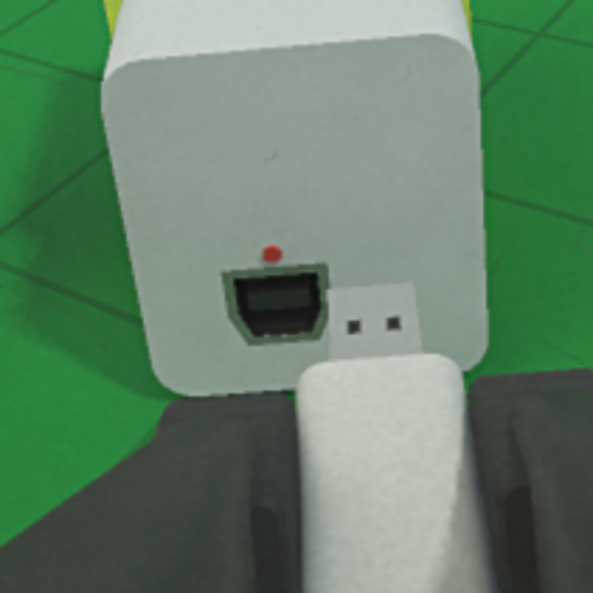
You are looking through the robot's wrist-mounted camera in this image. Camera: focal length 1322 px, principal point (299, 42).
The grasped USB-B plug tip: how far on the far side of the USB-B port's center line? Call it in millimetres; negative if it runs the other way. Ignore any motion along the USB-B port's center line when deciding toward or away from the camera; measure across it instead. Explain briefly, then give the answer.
Tip at (372, 314), USB-B port at (279, 305)
Gap along the axis ≈ 8.9 mm
Pushed straight in, it lands at (367, 255)
Its miss has a component of 46.2 px nearer to the camera
Scale that way ≈ 7.76 px/mm
Offset = 46.2 / 7.76 = 6.0 mm
So: -6.0
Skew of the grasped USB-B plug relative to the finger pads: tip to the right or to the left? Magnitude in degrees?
0 degrees
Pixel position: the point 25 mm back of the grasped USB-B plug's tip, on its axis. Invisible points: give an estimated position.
(392, 527)
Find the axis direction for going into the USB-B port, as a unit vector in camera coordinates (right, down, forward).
[-0.01, -0.48, 0.87]
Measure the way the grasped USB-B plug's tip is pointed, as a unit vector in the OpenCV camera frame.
[-0.01, -0.49, 0.87]
